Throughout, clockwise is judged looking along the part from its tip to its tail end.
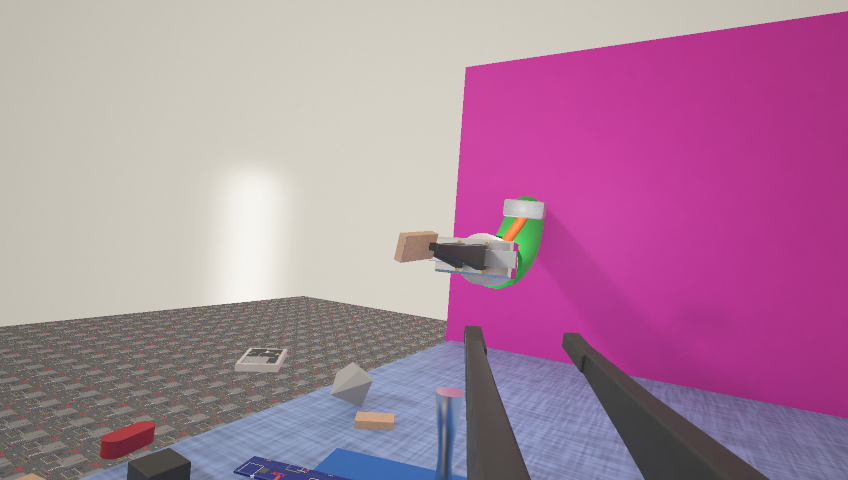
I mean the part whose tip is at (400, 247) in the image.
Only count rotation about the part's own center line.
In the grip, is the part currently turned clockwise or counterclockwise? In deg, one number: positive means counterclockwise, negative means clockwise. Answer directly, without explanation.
-16
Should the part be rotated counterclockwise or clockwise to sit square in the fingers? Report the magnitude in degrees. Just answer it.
16 deg counterclockwise
